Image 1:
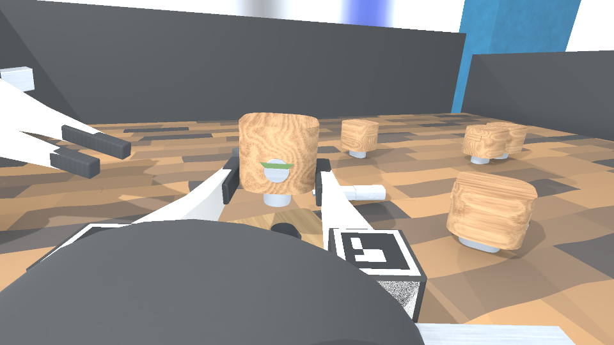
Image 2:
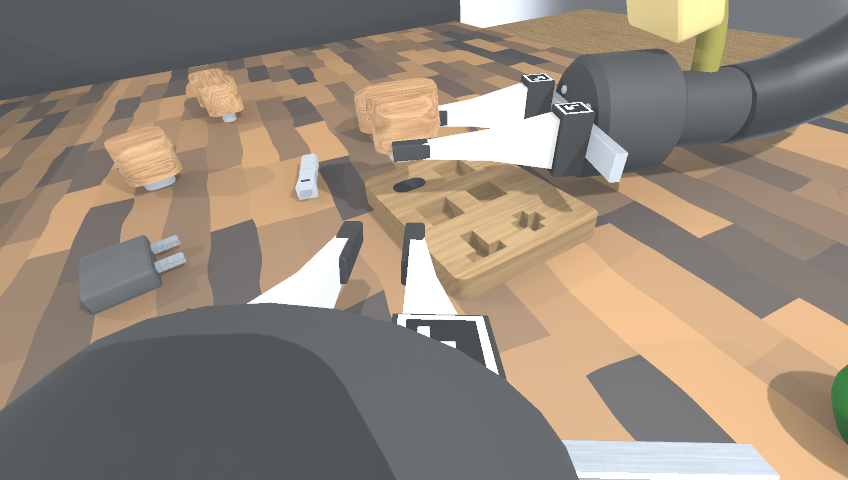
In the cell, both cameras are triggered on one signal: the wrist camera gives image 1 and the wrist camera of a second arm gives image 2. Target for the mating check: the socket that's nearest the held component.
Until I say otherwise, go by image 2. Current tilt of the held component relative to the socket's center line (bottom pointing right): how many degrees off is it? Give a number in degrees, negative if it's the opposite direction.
1
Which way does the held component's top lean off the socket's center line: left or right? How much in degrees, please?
left, 1°
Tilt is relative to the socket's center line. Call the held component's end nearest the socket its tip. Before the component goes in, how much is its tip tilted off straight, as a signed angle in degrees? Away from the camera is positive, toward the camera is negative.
-2°
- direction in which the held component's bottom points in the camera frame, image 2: [0.10, 0.80, 0.59]
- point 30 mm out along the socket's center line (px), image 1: [285, 183]
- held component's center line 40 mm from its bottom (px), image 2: [400, 91]
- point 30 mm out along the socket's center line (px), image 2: [404, 143]
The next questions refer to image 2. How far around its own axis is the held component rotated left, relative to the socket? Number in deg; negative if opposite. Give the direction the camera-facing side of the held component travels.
22
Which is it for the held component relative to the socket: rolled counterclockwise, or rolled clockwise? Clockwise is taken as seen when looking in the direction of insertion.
clockwise
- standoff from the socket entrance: 23 mm
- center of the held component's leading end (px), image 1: [277, 197]
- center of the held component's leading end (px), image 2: [409, 156]
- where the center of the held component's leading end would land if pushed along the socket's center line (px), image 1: [278, 234]
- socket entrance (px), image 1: [285, 232]
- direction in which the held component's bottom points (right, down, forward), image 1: [-0.07, 0.94, 0.33]
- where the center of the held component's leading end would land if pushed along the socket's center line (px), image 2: [412, 187]
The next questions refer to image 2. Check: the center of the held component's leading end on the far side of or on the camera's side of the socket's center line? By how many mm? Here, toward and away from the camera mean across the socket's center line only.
camera's side, 4 mm
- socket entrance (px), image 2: [409, 184]
